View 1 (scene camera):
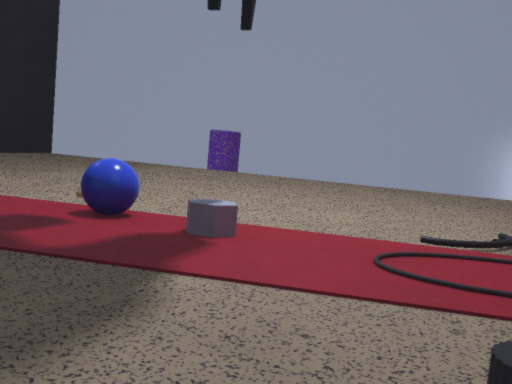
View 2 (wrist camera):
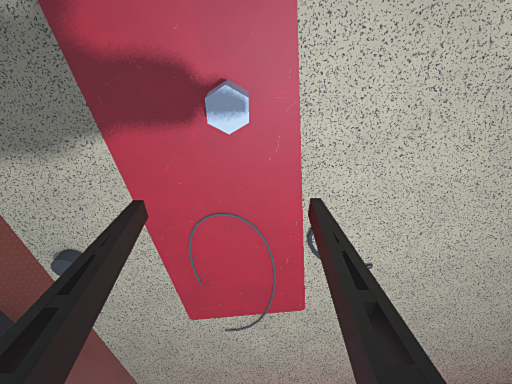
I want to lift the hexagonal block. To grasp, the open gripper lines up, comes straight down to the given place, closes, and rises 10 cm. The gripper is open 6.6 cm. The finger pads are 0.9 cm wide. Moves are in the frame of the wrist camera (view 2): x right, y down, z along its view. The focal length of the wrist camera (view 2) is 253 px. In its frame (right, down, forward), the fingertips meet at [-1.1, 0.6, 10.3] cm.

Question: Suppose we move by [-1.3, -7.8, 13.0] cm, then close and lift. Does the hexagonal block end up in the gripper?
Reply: Yes.
